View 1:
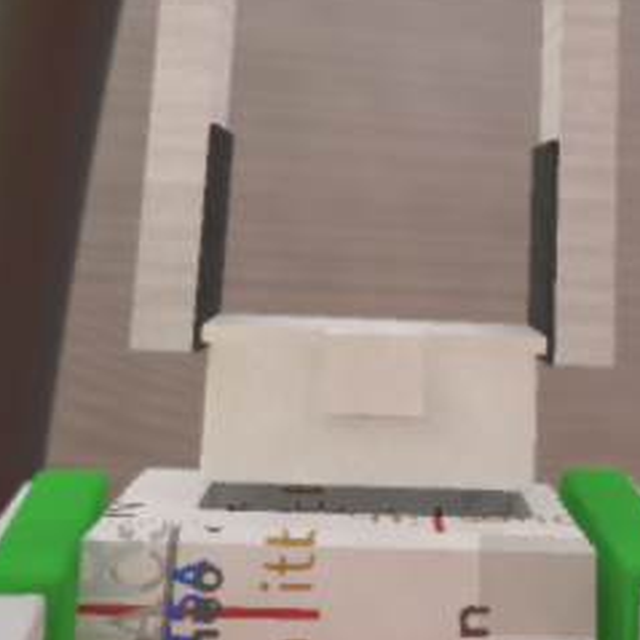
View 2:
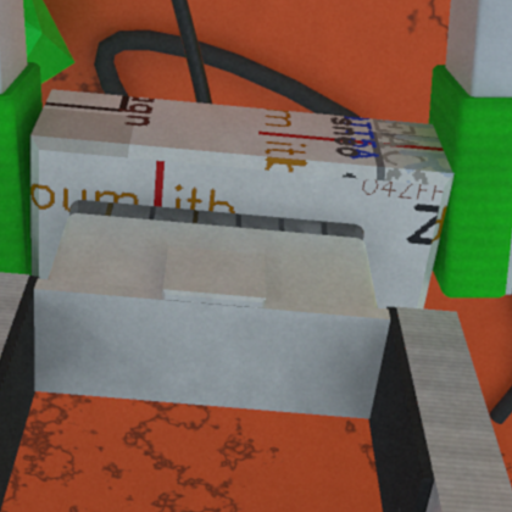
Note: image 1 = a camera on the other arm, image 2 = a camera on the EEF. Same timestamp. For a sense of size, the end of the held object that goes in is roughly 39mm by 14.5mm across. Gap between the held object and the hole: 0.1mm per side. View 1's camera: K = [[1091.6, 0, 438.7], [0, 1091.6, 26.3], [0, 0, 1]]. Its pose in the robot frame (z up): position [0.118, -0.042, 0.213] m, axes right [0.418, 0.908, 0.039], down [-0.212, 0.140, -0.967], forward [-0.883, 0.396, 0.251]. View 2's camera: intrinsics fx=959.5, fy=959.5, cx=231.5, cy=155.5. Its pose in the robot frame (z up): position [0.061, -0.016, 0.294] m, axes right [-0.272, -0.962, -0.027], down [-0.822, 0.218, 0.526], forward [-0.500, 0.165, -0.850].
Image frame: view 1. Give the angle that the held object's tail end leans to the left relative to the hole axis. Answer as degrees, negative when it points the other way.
0
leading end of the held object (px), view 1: (368, 473)
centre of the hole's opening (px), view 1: (366, 498)
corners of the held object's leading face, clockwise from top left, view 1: (215, 456), (518, 465), (535, 492), (197, 482)
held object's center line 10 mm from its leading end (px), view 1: (372, 387)
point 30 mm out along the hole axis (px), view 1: (379, 247)
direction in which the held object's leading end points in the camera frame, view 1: [-0.04, 0.98, -0.18]
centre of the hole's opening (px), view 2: (213, 258)
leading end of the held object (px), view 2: (213, 270)
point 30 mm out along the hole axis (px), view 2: (204, 413)
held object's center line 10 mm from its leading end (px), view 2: (210, 316)
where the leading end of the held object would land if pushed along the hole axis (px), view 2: (213, 258)
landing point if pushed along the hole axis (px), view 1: (366, 498)
